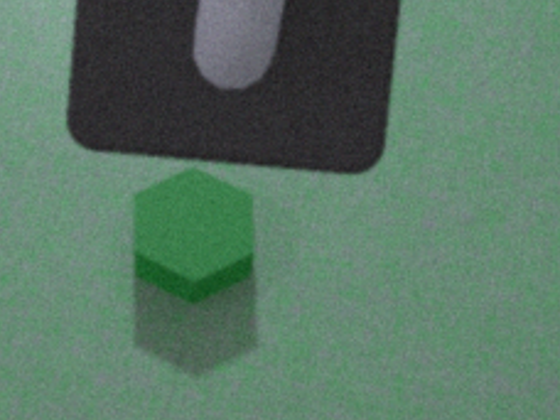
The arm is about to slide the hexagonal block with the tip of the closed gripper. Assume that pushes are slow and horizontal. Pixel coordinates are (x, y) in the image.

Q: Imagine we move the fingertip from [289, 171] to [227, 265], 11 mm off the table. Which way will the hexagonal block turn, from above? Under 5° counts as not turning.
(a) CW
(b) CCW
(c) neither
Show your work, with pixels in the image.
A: In the image, it goes mostly down.
The center of mass is at [192, 235].
The push's line passes right of the center of mass.
Pushing down, right of the center of mass, turns it clockwise.
Answer: a
